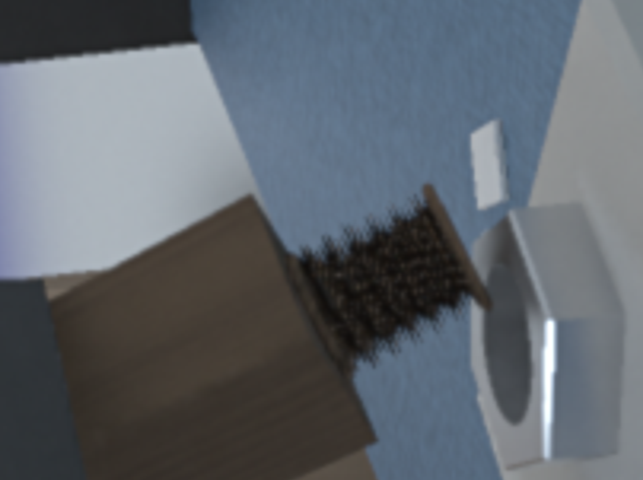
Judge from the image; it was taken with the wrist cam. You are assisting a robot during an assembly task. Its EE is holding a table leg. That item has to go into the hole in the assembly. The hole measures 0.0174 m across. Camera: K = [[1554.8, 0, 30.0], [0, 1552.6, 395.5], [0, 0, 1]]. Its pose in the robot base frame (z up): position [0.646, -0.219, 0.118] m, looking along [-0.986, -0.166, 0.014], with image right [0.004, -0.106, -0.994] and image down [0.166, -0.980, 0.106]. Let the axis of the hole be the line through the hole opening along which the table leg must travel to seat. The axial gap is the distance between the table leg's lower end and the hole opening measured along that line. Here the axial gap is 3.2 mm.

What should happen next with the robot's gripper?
Swing the table leg's tail end 21 degrees toward the top of the picture and 15 degrees nearer to the camera, pivoting on its tip. Shift the table leg 11.1 mm toward the bottom of the picture and 1.1 mm nearer to the camera. Then push it straight in.

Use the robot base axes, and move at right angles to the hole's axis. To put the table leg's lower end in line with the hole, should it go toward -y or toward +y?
-y

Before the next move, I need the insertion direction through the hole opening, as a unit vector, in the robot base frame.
[0.00, 0.00, -1.00]

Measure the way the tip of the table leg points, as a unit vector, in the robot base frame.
[0.19, 0.38, -0.90]

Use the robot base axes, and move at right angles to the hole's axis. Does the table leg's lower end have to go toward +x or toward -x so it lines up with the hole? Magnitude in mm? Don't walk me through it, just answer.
2.5 mm +x
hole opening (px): (505,344)
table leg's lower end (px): (462,244)
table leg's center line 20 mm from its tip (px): (293,328)
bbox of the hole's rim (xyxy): [481, 263, 532, 425]
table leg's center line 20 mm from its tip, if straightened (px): (276,264)
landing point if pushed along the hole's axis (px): (492,241)
